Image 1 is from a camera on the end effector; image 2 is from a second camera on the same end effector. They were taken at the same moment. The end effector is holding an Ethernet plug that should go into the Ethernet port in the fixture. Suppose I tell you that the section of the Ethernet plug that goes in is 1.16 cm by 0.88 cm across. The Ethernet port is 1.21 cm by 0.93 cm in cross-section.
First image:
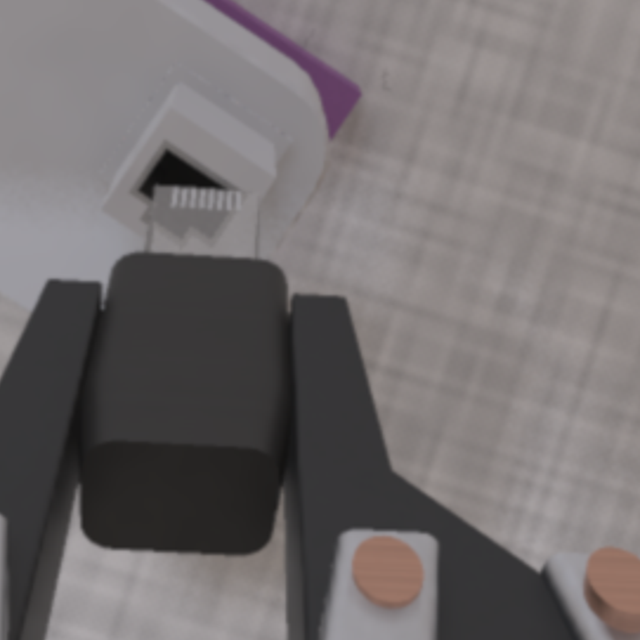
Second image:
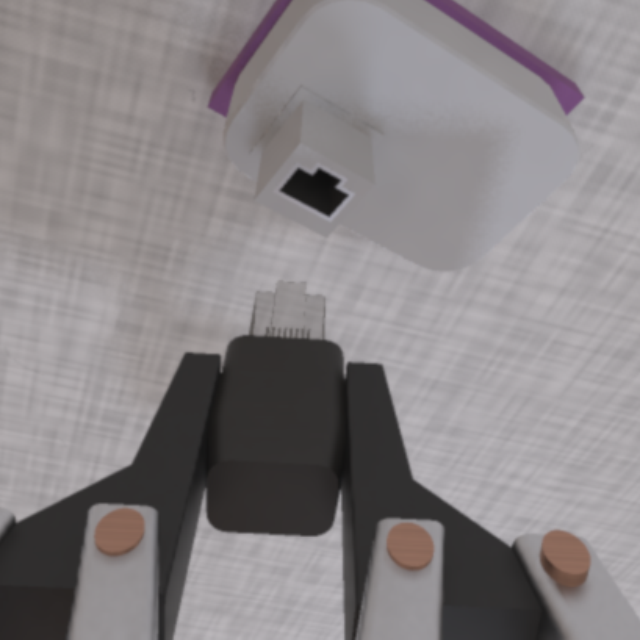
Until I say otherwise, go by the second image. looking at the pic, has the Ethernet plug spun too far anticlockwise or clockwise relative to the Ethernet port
anticlockwise
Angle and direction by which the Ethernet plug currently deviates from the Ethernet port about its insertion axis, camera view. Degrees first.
30° counterclockwise
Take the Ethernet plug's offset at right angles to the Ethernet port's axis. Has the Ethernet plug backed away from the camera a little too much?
Yes
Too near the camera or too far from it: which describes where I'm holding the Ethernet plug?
Too far from it.
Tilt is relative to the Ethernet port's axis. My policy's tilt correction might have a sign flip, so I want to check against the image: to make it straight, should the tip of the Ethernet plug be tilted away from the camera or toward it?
The tip should be tilted toward the camera.
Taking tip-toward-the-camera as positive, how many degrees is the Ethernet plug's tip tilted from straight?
-15 degrees
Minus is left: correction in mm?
3.2 mm
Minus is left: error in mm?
-3.2 mm
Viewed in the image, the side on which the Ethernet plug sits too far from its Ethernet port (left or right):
Left
